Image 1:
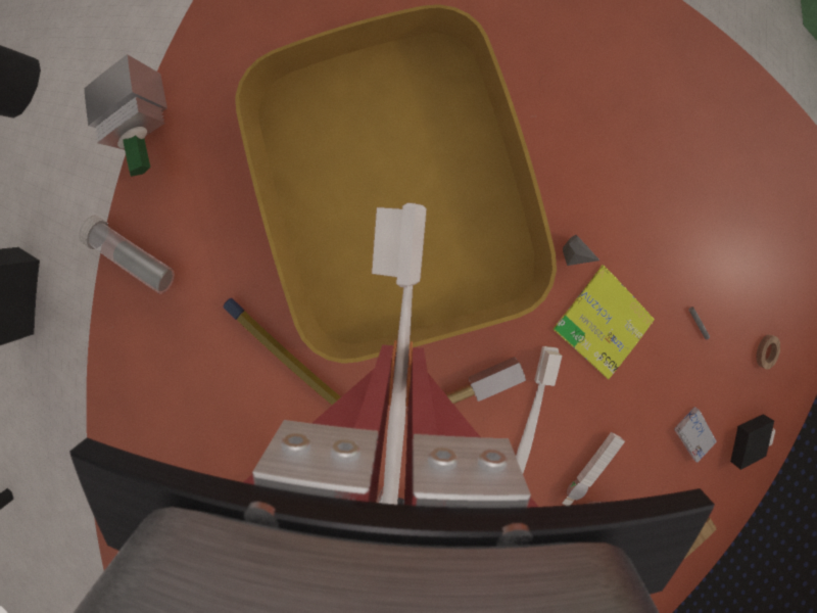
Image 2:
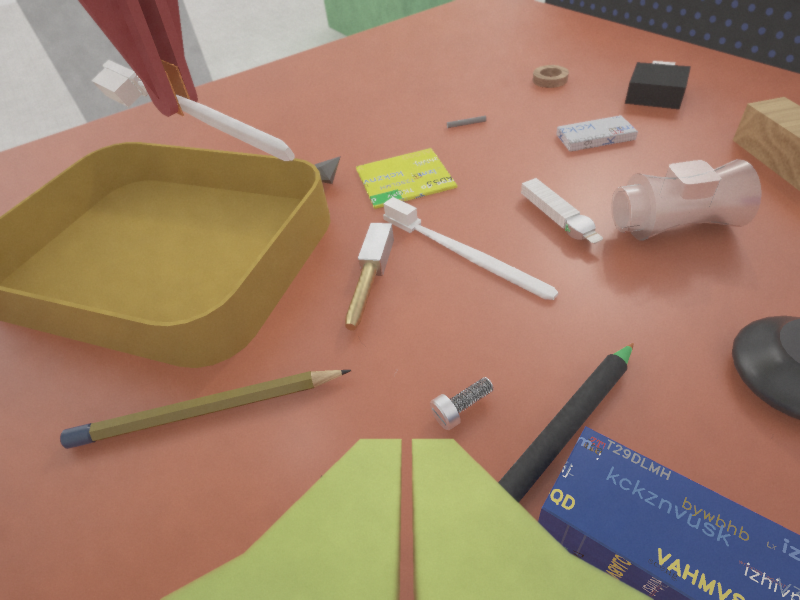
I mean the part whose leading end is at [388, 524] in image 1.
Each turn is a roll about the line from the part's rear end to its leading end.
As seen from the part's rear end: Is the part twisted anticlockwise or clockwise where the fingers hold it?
clockwise
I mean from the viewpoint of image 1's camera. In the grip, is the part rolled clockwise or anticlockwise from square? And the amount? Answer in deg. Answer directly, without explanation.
19° clockwise
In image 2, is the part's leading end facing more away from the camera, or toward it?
toward
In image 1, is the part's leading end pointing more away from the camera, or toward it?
away
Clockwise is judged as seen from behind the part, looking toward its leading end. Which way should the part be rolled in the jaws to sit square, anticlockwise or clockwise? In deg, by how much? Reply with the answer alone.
19° anticlockwise
